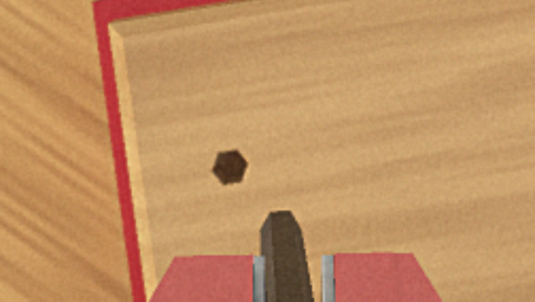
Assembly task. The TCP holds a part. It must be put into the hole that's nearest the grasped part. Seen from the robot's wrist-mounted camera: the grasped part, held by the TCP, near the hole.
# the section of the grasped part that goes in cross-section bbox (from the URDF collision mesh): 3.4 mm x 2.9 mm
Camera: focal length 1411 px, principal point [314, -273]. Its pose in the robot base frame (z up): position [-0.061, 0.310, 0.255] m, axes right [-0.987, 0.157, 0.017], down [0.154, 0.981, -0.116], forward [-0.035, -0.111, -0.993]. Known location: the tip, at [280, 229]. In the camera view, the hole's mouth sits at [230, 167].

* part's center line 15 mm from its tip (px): [284, 272]
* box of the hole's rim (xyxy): [213, 150, 248, 184]
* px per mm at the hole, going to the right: 9.3
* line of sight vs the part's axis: 11°
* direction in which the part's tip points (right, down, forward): [-0.04, 0.15, 0.99]

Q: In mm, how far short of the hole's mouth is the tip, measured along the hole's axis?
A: Hard to tell when looking along the axis: roughly 27 to 44 mm. A look from the side would help.
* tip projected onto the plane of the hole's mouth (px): [282, 143]

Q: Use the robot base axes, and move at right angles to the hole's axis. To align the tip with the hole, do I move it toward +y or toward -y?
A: +y

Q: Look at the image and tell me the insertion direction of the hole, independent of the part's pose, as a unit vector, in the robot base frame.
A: [0.00, 0.00, -1.00]

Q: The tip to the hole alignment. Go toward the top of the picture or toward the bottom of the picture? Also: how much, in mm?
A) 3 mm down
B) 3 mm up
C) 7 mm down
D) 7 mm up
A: A

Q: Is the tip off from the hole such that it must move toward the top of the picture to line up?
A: no

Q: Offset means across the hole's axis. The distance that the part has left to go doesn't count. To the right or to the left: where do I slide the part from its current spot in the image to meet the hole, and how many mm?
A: To the left, 6 mm

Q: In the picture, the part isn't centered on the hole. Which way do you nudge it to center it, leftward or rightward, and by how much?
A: Leftward, 6 mm

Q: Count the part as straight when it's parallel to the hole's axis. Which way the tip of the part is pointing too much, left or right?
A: It points too much to the left.

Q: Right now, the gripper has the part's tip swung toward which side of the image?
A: Left

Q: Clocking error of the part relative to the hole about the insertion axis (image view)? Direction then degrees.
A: CW 8 deg

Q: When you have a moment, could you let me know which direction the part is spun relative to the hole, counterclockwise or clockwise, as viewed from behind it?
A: Clockwise

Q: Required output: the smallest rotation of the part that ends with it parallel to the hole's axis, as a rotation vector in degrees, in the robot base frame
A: [-2, 2, 0]

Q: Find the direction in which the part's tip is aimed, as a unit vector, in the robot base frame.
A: [0.03, 0.03, -1.00]
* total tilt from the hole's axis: 2°
